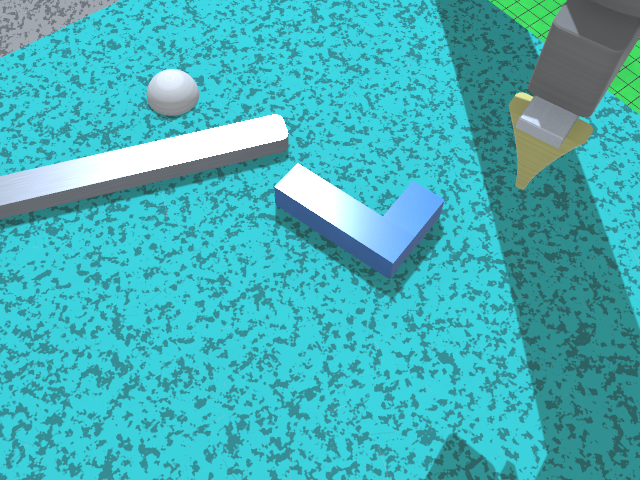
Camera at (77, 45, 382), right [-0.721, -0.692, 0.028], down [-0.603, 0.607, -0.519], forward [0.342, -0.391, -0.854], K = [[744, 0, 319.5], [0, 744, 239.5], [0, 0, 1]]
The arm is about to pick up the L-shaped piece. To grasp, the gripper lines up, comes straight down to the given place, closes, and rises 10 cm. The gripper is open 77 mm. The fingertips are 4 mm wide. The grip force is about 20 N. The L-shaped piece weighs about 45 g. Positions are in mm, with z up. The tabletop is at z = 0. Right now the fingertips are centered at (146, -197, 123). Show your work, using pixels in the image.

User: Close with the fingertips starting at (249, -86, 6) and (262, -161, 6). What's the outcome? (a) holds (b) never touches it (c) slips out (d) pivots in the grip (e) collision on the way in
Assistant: Open fingertips: (243, 260) and (318, 172)
Their height above the table: 6 mm
Way in: clear.
The fingers overlap it by 13 mm from their tips.
Width at the pads: 23 mm
Once gripped, the pads press on it about 10° from head-on.
Weight: about 45 g
Center of mass: (361, 219), 42 mm horizontally from the middle of where it's gripped
The pads can hold that.
Answer: a
